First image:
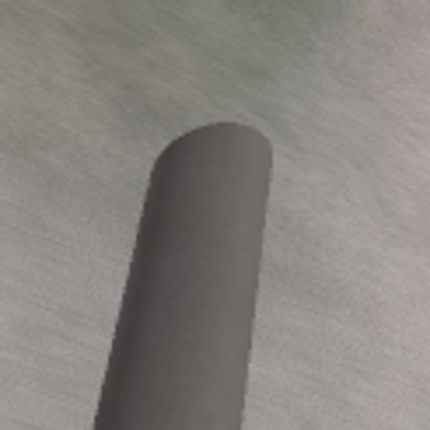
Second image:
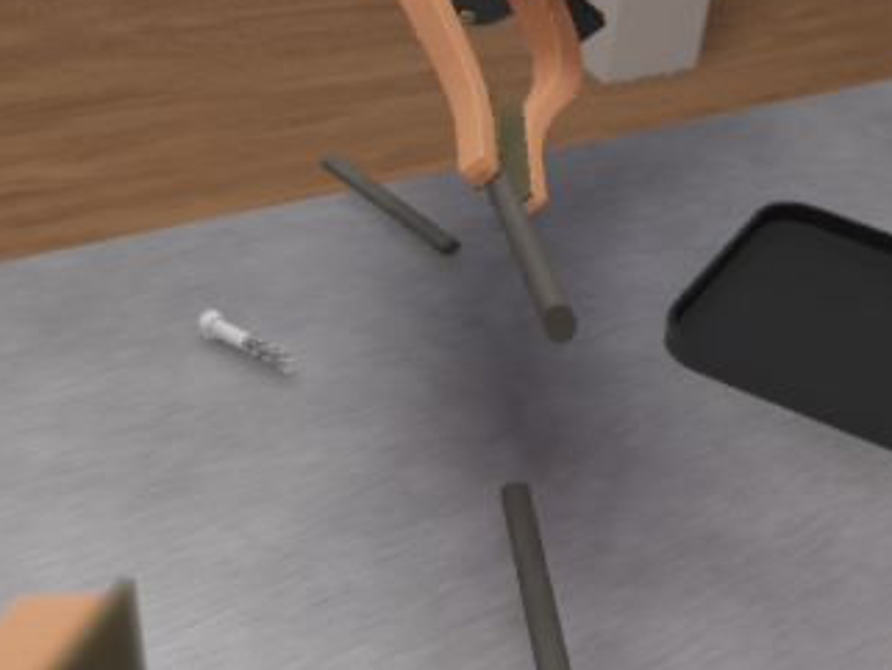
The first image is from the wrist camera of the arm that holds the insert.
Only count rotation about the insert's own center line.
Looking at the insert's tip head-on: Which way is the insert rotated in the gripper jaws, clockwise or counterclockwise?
clockwise
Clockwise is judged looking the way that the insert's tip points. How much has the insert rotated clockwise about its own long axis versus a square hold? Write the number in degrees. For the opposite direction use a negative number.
-31.5
